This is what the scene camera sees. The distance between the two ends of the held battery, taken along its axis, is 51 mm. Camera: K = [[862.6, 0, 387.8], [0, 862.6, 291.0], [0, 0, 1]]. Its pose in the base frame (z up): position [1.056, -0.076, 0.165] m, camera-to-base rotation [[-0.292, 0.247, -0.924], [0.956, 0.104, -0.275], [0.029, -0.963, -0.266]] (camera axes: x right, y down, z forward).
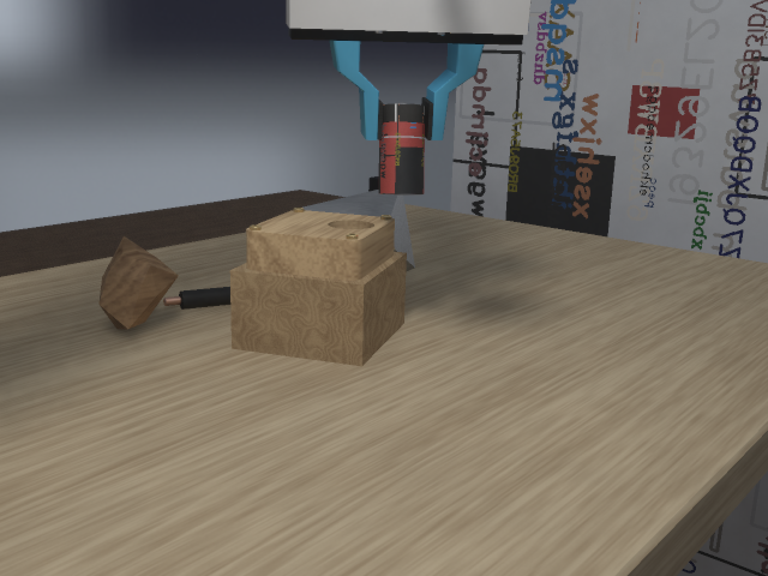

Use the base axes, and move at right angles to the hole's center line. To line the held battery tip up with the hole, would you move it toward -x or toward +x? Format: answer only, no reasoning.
+x
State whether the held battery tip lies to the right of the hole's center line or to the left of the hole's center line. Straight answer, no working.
right
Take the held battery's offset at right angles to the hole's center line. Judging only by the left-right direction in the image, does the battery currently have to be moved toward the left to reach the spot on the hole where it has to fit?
Yes
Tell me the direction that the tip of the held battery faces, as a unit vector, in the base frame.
[0.16, 0.07, -0.99]
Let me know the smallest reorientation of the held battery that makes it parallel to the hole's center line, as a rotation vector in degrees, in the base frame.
[-4, 9, 0]
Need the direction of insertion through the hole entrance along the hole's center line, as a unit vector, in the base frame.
[0.00, 0.00, -1.00]
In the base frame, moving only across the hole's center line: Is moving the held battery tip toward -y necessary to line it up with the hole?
yes
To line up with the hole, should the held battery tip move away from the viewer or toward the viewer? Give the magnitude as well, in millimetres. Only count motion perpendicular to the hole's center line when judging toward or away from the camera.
Hard to tell from this view: somewhere between 10 mm toward and 5 mm away. I'd look again from closer, or from another side.
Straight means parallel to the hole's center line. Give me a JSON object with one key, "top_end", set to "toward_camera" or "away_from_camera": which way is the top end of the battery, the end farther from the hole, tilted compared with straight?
{"top_end": "away_from_camera"}
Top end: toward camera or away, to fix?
toward
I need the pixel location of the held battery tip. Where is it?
(401, 194)
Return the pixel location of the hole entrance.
(351, 224)
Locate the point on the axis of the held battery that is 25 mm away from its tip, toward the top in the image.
(401, 150)
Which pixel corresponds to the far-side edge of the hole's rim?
(351, 220)
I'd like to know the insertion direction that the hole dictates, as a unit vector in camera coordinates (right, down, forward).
[-0.03, 0.96, 0.27]
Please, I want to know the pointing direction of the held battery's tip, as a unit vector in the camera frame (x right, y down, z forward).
[-0.01, 1.00, 0.10]
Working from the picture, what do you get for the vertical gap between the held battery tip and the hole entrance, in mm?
19
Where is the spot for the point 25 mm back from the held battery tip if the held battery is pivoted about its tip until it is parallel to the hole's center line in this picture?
(402, 150)
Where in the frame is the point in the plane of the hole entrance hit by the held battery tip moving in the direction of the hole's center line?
(400, 226)
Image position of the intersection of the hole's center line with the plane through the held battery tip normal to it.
(351, 192)
